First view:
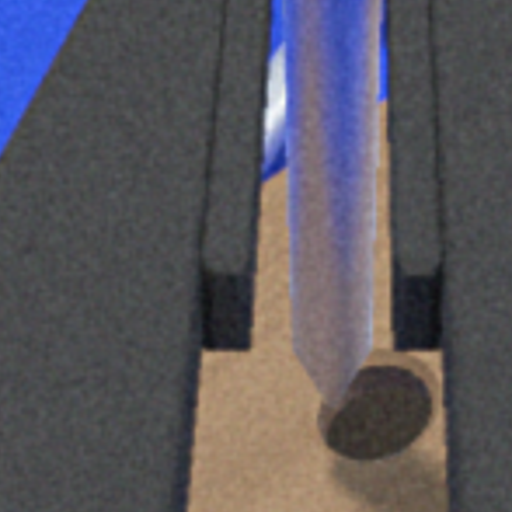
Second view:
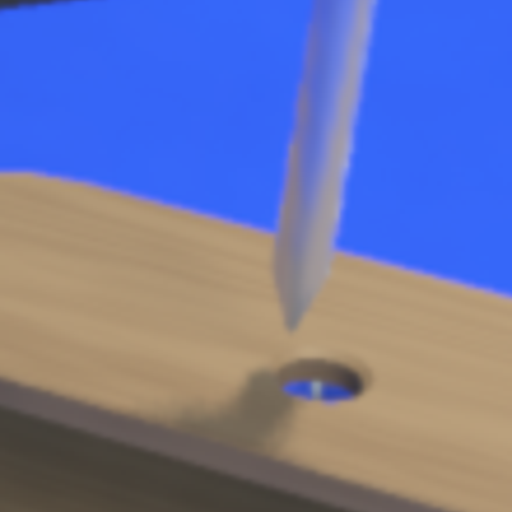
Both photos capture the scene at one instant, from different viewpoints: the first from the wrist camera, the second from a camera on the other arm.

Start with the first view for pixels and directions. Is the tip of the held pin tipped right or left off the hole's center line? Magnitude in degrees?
left, 10°
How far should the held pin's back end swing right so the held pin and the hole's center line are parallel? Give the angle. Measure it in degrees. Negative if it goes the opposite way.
-10
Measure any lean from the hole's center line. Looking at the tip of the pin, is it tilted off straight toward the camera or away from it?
Away
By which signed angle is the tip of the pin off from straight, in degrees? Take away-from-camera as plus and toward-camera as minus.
+10°
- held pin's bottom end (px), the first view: [331, 402]
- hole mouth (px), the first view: [372, 405]
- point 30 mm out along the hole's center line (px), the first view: [267, 94]
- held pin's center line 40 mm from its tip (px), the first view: [331, 5]
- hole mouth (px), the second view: [320, 373]
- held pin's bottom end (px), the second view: [290, 329]
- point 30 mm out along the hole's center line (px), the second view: [361, 73]
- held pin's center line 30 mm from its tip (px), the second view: [332, 73]
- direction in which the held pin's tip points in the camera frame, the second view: [0.00, 0.68, 0.74]
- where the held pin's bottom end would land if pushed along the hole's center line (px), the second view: [285, 370]
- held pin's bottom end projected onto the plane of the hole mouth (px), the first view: [345, 441]
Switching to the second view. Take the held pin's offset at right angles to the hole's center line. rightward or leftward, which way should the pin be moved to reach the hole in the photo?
rightward
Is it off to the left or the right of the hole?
left
